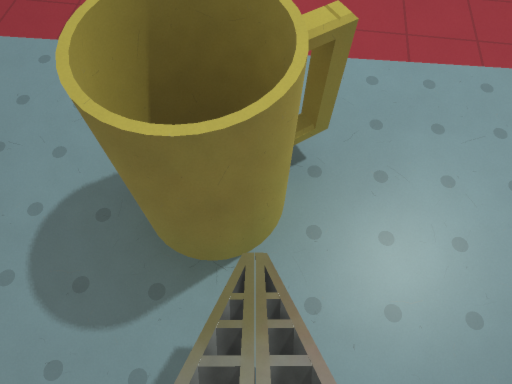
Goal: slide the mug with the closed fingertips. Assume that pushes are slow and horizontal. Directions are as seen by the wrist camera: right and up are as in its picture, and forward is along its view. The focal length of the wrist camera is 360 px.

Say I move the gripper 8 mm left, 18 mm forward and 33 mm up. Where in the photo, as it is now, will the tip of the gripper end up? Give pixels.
[231, 166]

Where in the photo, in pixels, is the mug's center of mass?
[220, 140]

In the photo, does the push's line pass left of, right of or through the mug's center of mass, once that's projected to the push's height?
Through it

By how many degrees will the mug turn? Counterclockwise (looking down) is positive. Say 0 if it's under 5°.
0

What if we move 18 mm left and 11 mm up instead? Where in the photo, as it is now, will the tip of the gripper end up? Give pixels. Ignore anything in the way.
[194, 233]

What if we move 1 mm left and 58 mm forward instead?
[253, 242]
